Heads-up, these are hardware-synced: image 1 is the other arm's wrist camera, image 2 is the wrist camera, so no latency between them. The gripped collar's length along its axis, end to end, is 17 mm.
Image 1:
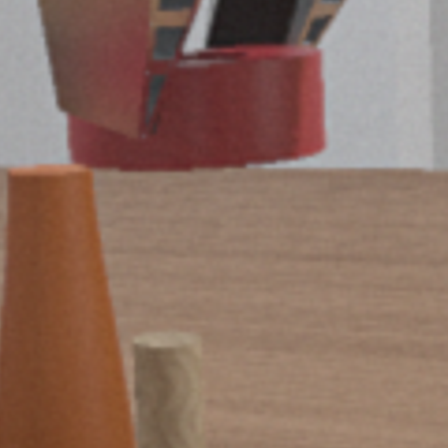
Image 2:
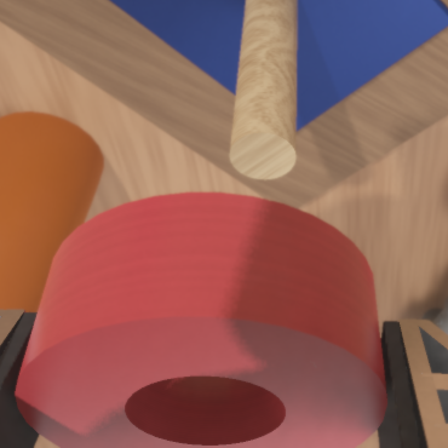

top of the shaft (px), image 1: (166, 338)
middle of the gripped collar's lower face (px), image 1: (196, 153)
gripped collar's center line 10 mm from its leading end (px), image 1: (193, 95)
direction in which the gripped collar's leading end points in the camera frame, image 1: [0.06, 0.99, 0.11]
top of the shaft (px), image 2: (262, 156)
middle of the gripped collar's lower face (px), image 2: (216, 296)
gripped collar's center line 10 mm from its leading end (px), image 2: (210, 362)
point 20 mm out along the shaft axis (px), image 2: (257, 248)
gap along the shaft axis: 31.7 mm
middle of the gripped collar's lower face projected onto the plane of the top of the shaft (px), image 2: (232, 137)
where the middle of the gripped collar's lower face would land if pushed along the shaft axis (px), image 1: (203, 334)
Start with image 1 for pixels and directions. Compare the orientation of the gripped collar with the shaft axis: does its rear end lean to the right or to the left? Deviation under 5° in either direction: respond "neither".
neither
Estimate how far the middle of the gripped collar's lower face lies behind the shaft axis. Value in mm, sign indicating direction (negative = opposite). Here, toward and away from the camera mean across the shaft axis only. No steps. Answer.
+2.6
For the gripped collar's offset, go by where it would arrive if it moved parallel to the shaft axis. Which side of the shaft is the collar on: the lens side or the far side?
the far side
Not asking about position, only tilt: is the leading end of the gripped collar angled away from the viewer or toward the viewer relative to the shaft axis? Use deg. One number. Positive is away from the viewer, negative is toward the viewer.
+0.9
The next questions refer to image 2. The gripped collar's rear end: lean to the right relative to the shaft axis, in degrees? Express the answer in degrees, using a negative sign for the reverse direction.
+1.1
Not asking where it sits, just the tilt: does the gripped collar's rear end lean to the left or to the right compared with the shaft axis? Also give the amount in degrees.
1.1° right
